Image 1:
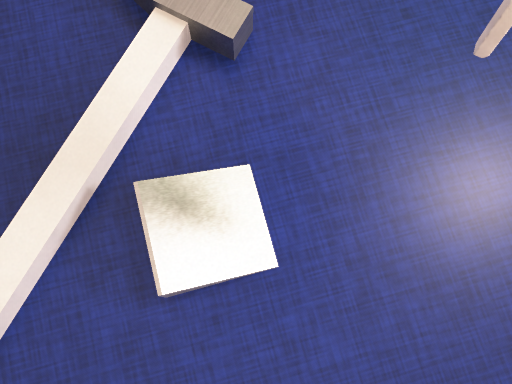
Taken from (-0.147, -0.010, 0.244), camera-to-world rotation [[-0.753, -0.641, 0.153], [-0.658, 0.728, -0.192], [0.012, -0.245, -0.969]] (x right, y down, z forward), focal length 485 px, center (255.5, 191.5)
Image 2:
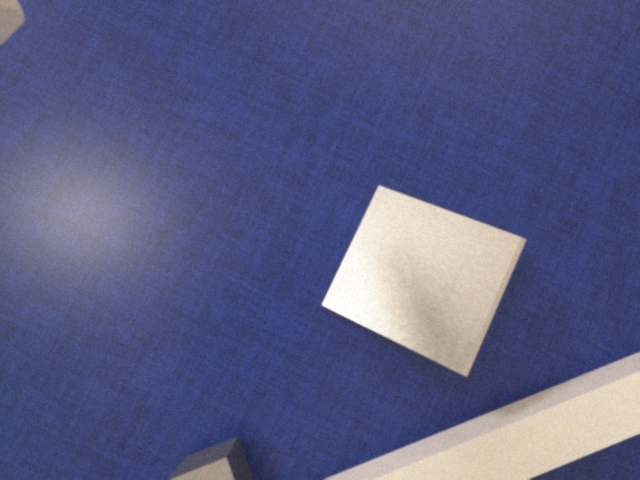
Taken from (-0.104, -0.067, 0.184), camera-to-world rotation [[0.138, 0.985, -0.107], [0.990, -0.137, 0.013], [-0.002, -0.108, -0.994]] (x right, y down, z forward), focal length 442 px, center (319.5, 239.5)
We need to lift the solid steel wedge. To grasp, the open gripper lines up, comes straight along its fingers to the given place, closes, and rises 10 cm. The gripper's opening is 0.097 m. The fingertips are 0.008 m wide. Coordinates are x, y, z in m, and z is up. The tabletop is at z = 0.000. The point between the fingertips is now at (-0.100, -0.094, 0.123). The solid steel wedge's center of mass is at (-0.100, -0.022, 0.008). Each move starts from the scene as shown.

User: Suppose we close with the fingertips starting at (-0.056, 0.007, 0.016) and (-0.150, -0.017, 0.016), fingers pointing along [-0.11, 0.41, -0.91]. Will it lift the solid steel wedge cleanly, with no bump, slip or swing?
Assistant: No.

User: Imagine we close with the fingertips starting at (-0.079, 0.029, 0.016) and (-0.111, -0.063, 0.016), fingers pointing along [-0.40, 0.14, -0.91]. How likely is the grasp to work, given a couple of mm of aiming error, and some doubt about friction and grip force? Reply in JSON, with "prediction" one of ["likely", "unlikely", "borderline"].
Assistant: {"prediction": "unlikely"}
